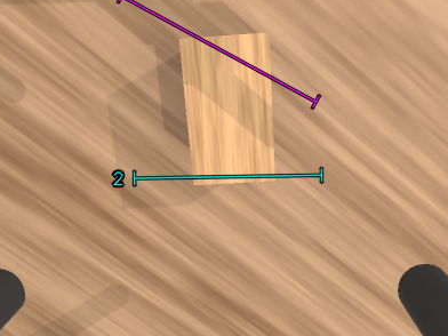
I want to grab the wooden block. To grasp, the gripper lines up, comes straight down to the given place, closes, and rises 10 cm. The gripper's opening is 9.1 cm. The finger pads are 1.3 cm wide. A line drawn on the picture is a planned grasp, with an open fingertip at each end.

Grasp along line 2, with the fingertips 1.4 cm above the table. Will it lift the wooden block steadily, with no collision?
No.
